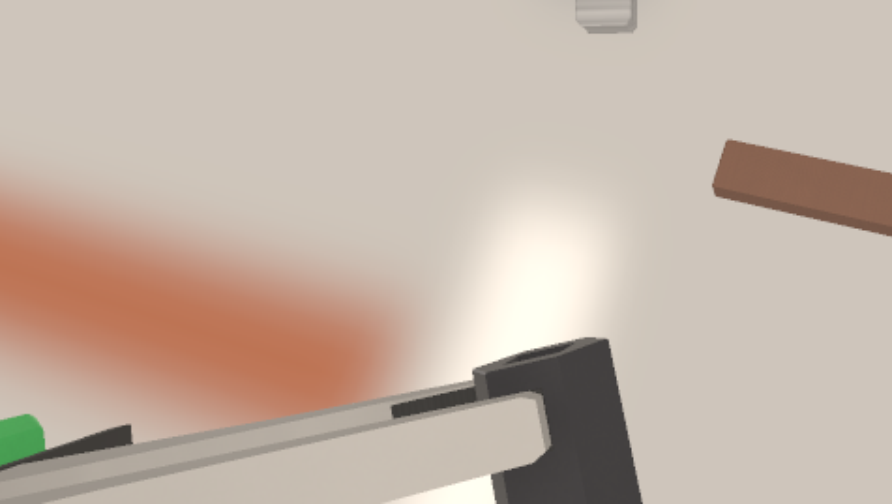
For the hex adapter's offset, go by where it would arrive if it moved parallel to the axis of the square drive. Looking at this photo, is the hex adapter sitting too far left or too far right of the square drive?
It's sitting too far left.
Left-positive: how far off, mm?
11 mm
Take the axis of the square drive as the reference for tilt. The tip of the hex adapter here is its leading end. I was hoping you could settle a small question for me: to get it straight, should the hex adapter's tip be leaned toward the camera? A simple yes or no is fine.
Yes
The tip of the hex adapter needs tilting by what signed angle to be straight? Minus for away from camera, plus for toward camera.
+3°
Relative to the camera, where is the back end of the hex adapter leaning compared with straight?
Toward the camera
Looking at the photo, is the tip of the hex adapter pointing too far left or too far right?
It's pointing too far left.
